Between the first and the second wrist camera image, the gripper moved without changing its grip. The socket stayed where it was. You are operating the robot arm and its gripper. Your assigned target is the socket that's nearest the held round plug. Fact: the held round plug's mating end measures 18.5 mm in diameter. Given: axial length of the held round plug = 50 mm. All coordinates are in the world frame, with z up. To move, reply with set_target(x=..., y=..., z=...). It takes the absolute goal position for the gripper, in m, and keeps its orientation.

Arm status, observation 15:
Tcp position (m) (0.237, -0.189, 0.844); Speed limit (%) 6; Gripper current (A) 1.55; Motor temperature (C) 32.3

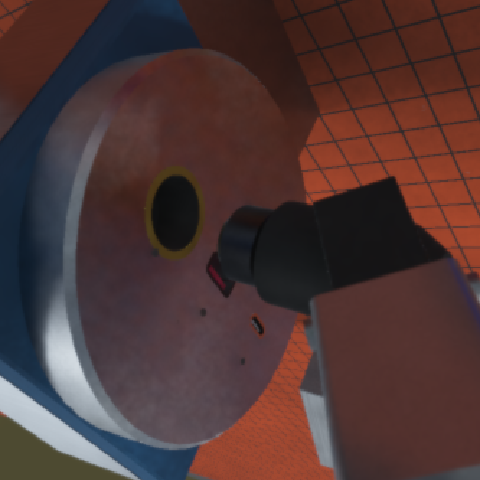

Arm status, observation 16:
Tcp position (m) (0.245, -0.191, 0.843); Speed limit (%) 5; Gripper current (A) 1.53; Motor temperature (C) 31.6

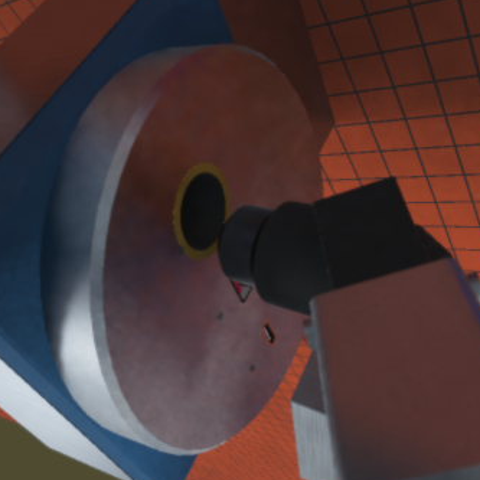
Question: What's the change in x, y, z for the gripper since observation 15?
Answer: (0.008, -0.002, -0.001)

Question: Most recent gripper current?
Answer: 1.53 A
